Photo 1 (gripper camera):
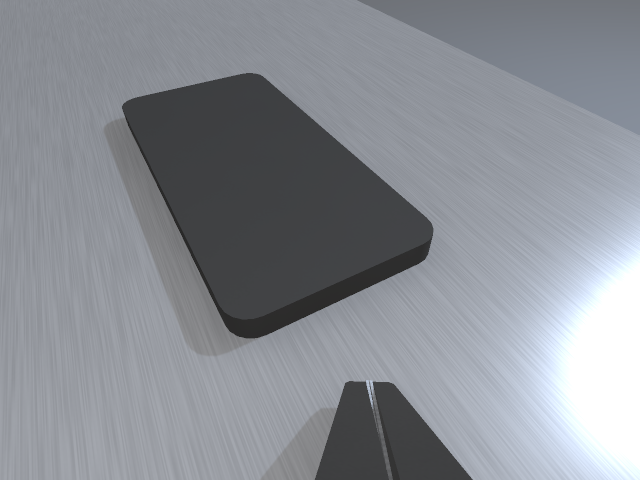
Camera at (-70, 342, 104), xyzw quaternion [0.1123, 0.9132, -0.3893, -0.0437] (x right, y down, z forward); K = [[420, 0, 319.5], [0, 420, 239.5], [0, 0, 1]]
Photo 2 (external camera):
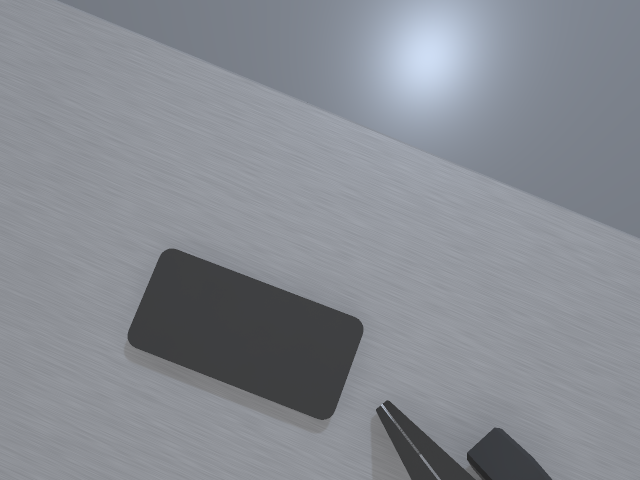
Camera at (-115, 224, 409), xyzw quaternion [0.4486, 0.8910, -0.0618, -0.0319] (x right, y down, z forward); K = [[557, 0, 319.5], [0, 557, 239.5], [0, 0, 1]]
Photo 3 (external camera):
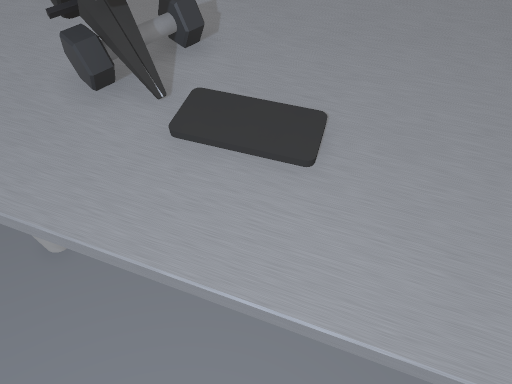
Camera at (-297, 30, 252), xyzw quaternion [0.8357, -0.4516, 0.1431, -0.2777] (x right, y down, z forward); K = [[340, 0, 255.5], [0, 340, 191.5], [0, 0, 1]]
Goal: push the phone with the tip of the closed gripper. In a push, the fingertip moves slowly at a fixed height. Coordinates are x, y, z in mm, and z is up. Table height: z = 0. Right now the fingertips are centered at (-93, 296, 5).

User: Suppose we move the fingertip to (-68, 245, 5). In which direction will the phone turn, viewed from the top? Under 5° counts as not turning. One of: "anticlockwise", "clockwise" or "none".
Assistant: clockwise

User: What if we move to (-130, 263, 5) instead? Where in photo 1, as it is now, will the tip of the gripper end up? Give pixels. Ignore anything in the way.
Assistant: (447, 266)

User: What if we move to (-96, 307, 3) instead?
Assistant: (395, 432)

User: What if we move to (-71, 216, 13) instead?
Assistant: (243, 188)
